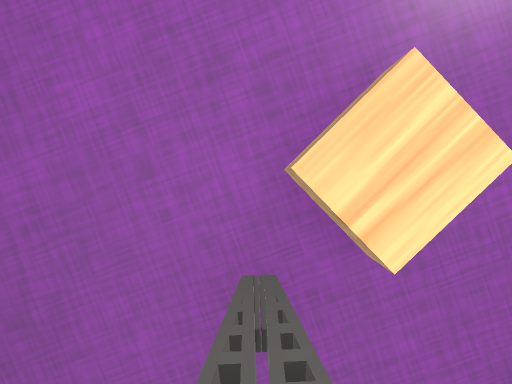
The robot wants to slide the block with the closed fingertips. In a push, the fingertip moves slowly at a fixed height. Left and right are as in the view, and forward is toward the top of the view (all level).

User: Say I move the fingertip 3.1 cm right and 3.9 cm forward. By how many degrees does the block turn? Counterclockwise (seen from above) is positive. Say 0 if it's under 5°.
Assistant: -6

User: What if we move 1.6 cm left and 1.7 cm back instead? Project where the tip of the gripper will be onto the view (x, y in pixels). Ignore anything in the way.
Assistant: (218, 329)

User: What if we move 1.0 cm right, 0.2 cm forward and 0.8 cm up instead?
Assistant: (286, 287)

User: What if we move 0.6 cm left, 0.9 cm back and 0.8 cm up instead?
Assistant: (242, 318)
